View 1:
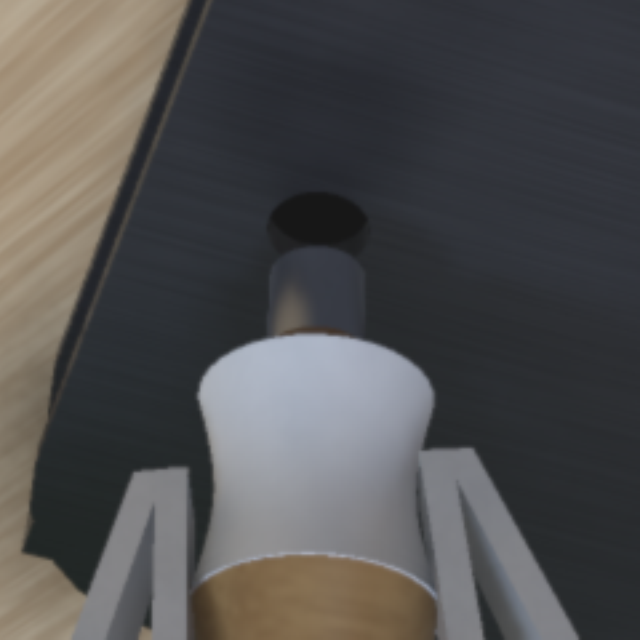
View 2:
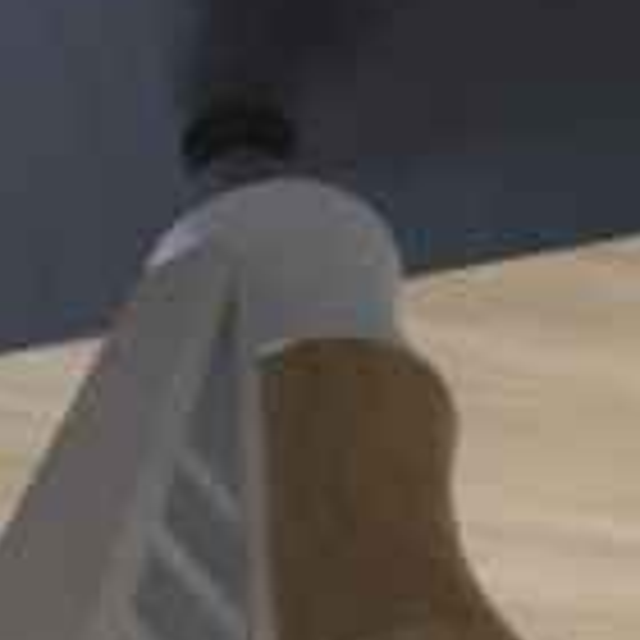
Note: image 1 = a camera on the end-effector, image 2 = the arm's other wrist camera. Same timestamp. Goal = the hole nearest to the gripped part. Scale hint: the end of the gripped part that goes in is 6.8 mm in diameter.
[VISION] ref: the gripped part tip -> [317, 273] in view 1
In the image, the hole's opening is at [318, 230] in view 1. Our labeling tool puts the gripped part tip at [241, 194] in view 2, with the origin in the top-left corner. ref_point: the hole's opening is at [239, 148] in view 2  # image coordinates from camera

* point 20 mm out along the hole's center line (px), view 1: [311, 453]
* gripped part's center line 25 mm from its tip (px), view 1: [313, 621]
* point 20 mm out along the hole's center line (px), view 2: [252, 371]
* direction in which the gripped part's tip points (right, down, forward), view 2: [-0.19, -0.42, 0.89]
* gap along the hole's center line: 4 mm
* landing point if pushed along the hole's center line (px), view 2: [238, 148]
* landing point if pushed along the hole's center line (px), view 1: [318, 229]
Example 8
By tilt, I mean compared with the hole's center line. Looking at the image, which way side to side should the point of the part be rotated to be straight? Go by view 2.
Right
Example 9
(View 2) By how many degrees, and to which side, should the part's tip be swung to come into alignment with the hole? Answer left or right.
8 degrees, right
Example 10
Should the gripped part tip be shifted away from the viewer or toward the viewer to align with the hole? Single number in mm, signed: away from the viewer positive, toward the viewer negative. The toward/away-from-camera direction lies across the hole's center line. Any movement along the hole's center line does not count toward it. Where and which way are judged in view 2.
0
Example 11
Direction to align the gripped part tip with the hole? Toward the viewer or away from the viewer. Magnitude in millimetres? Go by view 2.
0 mm
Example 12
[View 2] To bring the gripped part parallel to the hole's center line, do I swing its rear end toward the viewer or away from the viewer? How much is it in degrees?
away, 5°
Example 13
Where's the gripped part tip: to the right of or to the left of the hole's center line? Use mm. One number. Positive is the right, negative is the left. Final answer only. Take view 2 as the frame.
0
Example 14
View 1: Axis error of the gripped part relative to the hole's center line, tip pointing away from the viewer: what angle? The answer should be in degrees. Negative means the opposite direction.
-10
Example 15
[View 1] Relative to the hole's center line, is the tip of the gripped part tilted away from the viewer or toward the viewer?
toward
